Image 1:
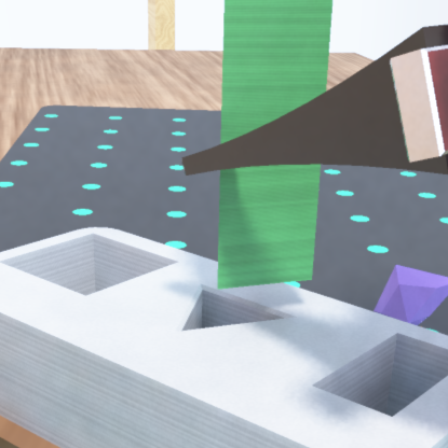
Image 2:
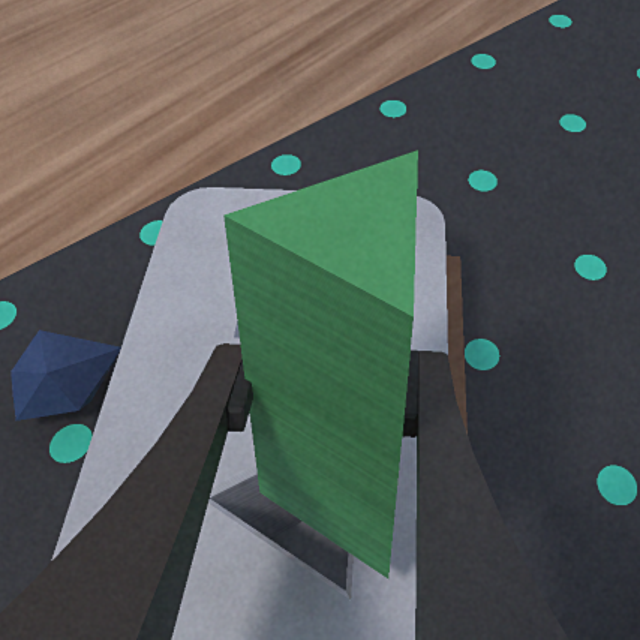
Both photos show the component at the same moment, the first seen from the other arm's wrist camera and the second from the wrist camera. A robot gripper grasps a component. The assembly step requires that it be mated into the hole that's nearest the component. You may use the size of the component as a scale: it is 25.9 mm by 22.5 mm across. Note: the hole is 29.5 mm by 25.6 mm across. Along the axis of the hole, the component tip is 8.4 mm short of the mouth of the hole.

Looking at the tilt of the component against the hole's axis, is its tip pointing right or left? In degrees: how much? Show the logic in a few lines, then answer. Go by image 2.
Tip at (348, 495)
50 mm back along its center line: (350, 318)
If it were straight, that would be at (346, 324)
The difference has a component of 4.7 px right
At about 7.66 px/mm, that's 4.7 / 7.66 = 0.6 mm
Its upper end leans asin(0.6 / 50) = 1° that way, so its tip points left
So: 1 deg left
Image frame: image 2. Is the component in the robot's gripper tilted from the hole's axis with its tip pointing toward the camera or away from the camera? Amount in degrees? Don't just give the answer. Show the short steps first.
Tip at (348, 495)
50 mm back along its center line: (350, 318)
If it were straight, that would be at (346, 324)
The difference has a component of 5.2 px away from the camera
At about 6.48 px/mm, that's 5.2 / 6.48 = 0.8 mm
Its upper end leans asin(0.8 / 50) = 1° that way, so its tip points toward the camera
So: 1 deg toward
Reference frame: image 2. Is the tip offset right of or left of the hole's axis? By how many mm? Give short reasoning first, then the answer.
Tip at (348, 495), hole at (304, 497)
Gap along the axis ≈ 8.4 mm
Pushed straight in, it lands at (348, 516)
Its miss has a component of 43.2 px right
Scale that way ≈ 5.69 px/mm
Offset = 43.2 / 5.69 = 7.6 mm
So: 7.6 mm right
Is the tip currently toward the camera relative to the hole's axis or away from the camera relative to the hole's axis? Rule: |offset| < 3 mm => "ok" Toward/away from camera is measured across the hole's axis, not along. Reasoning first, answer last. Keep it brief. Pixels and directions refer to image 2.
Image 2: tip at (348, 495), hole at (304, 497)
Image 1: tip at (254, 274), hole at (224, 309)
Let g be the gap along the axis, d the offset away from image 2's camera, and s the offset to the right in image 2
s ≈ 7.6 mm
In image 2 it looks -0.9 mm out along the axis: 0.41 g + 0.91 d - 0.05 s = -0.9
In image 1 it looks 9.4 mm out along the axis: 0.92 g + 0.2 d + 0.34 s = 9.4
Solving: g = 8.4 mm, d = -4.3 mm
So: Toward
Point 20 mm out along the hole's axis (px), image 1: (226, 235)
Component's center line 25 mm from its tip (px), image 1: (258, 179)
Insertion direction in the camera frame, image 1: [-0.04, 0.88, 0.47]
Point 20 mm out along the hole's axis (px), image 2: (299, 442)
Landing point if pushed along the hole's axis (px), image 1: (253, 304)
